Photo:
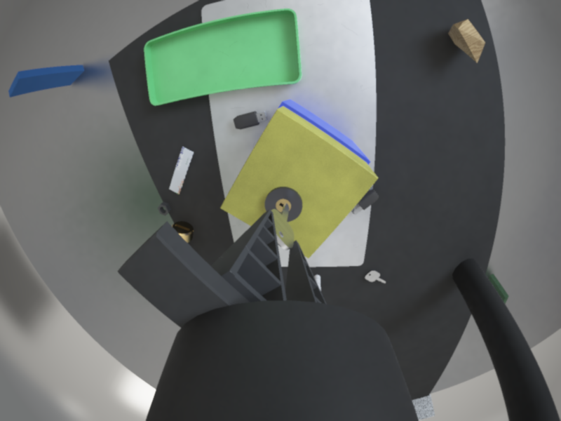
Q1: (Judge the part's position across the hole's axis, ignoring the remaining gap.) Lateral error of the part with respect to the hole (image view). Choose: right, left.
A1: Right
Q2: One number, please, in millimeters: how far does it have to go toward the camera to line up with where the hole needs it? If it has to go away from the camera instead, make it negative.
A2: -4.6 mm
